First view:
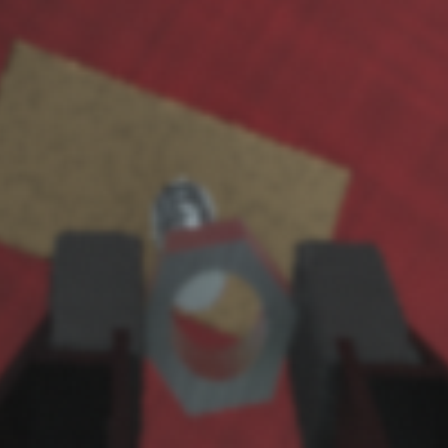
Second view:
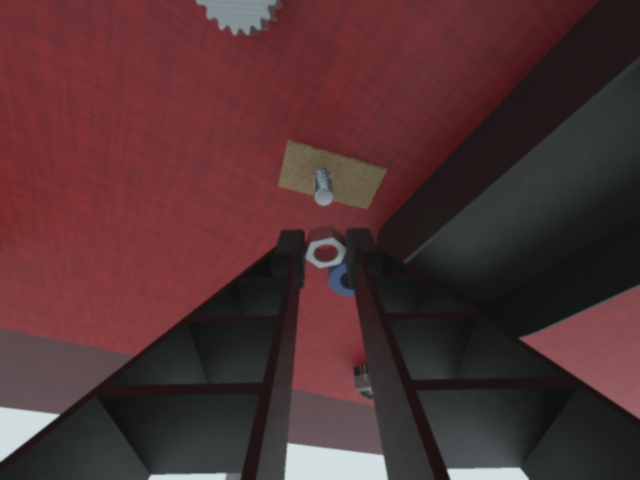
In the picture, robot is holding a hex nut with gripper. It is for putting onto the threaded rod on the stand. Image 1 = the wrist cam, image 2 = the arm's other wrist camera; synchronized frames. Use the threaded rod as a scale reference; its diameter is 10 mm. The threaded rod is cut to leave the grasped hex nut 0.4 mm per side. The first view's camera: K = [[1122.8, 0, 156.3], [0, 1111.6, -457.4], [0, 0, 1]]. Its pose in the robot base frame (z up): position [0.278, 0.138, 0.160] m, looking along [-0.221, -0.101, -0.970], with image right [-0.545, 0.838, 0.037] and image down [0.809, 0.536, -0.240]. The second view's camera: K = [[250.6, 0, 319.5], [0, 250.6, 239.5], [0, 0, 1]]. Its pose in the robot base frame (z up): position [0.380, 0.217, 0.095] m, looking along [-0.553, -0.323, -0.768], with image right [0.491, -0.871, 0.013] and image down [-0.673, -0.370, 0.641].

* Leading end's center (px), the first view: [214, 297]
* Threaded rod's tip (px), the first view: [193, 274]
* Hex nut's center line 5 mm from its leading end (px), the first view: [216, 313]
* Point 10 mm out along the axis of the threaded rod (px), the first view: [198, 304]
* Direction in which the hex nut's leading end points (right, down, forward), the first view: [0.01, 0.27, 0.96]
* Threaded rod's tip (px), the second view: [324, 197]
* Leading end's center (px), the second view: [324, 240]
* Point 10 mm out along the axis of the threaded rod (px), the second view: [324, 208]
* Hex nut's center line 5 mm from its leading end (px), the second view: [325, 248]
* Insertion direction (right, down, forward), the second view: [-0.01, -0.64, 0.77]
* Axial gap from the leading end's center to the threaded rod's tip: 26 mm
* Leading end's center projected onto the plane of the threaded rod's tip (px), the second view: [323, 209]
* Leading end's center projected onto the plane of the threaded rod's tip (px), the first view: [198, 221]

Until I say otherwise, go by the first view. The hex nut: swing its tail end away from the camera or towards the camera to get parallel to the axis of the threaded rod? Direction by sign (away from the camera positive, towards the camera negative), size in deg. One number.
2.3

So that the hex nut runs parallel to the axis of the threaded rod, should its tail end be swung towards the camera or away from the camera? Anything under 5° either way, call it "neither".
neither

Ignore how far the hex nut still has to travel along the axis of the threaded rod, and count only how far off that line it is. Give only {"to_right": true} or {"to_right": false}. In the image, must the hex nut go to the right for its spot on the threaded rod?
{"to_right": false}

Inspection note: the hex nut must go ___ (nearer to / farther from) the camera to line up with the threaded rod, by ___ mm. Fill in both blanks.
Farther from, 6 mm

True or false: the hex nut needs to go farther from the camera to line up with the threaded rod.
True
